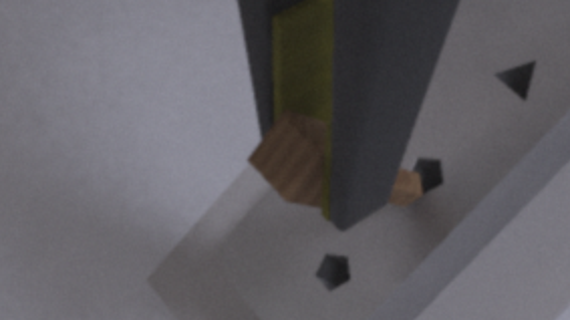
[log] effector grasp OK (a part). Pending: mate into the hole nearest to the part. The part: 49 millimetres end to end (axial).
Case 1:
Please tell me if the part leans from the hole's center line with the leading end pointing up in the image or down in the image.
Up
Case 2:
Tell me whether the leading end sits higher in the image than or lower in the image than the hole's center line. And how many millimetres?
Lower, 3.1 mm
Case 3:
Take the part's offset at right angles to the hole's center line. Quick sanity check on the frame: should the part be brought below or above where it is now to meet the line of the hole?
Above
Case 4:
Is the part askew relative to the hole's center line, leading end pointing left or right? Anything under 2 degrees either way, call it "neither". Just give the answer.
Right
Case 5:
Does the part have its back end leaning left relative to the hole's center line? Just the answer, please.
Yes
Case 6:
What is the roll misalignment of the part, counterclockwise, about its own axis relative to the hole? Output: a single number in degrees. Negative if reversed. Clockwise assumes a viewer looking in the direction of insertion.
-1
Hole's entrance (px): (425, 174)
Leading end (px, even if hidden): (407, 188)
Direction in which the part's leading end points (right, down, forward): [0.54, -0.07, 0.84]
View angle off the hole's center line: 25 degrees
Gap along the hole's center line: 1.6 mm
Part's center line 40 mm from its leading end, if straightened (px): (332, 126)
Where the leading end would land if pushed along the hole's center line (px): (410, 190)
